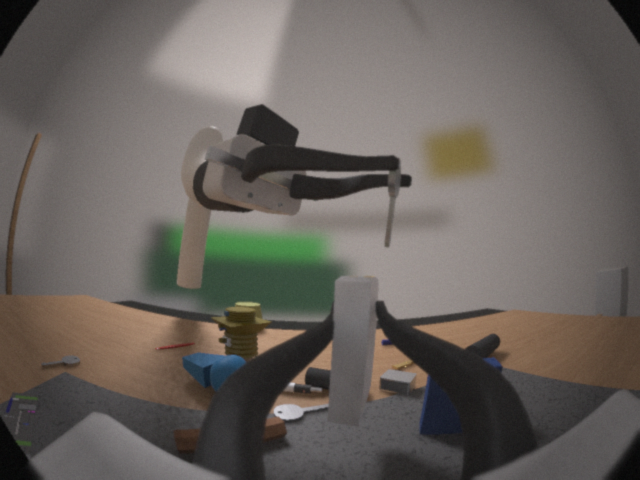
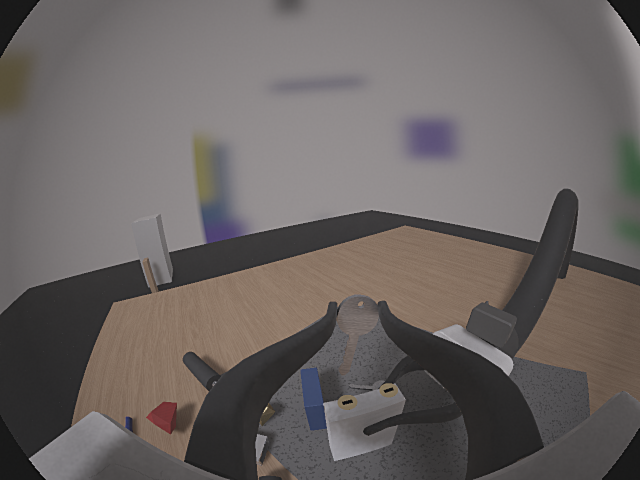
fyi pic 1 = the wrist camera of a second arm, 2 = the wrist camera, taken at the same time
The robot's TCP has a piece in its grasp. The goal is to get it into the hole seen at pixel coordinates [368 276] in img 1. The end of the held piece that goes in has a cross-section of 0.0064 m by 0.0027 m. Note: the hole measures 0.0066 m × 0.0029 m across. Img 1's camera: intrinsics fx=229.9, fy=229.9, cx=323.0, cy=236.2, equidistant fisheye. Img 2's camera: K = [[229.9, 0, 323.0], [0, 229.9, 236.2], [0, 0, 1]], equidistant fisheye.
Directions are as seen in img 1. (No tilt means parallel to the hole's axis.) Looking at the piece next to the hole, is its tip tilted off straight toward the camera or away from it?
Its tip is tilted off away from the camera.
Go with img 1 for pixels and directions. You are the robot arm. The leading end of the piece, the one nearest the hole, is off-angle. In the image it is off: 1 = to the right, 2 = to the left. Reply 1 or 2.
2
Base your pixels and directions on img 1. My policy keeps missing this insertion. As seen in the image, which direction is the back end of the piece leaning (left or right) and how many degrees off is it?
Right, 7 degrees
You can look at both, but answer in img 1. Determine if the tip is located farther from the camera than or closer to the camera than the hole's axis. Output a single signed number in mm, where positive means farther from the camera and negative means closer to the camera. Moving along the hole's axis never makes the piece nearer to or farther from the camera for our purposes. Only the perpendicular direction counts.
-1.0
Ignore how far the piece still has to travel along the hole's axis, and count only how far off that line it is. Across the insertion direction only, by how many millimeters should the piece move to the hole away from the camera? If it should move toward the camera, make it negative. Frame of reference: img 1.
+1.0 mm
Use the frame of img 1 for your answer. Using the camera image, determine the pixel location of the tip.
x=386, y=247
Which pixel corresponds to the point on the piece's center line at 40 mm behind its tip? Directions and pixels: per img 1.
x=395, y=179
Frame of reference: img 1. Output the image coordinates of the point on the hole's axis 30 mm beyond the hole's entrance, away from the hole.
x=369, y=226
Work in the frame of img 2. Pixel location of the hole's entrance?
x=347, y=402
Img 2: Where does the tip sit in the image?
x=342, y=374
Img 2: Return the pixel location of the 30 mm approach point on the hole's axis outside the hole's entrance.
x=347, y=372
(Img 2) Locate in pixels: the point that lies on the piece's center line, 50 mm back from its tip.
x=361, y=300
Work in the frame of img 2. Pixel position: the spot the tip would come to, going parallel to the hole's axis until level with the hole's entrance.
x=343, y=390
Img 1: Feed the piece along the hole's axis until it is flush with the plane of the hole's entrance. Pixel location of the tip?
x=386, y=276
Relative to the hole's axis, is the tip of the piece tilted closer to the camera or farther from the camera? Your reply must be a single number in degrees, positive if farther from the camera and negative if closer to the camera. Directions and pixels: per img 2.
-13
